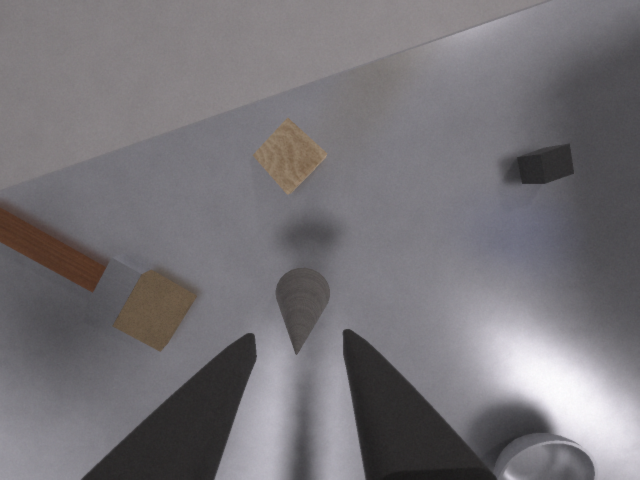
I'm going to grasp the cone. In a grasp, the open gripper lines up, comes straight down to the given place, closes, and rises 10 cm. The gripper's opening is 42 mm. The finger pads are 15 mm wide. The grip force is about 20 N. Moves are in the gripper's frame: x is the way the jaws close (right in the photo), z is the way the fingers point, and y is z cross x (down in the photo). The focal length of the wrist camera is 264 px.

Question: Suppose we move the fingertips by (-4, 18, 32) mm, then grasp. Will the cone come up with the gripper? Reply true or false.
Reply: true

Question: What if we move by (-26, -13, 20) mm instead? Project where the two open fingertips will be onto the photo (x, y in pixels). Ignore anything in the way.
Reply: (213, 305) and (290, 302)

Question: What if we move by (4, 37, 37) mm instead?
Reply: (279, 362) and (344, 359)

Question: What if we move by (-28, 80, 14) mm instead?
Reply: (225, 453) and (296, 450)

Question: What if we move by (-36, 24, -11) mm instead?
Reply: (175, 409) and (267, 405)

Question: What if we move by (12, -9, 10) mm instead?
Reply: (281, 317) and (362, 313)

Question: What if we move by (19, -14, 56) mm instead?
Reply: (299, 277) and (360, 274)

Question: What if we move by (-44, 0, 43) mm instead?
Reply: (202, 308) and (268, 306)
